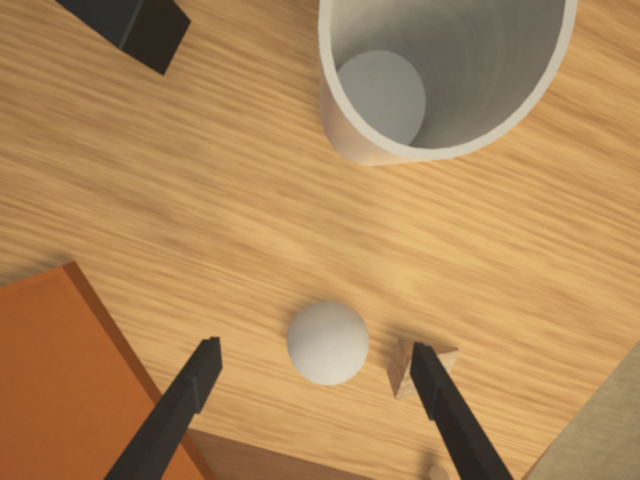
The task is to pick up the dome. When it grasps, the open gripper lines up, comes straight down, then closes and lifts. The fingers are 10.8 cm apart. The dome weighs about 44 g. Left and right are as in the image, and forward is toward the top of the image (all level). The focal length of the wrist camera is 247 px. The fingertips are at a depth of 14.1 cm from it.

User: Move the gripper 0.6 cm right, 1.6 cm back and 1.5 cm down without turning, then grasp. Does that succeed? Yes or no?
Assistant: No

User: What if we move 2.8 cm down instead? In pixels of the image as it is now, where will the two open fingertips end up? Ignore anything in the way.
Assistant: [237, 323] and [396, 328]

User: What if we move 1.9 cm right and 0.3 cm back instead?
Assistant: [255, 356] and [444, 362]

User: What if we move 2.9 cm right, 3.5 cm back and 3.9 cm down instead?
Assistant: [285, 355] and [427, 359]

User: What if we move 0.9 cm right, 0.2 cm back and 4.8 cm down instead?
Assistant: [258, 310] and [400, 314]

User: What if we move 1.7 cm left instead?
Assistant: [192, 352] and [381, 357]

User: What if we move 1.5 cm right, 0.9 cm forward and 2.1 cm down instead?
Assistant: [255, 317] and [423, 322]

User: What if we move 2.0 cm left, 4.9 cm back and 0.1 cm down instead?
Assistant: [199, 417] and [371, 422]
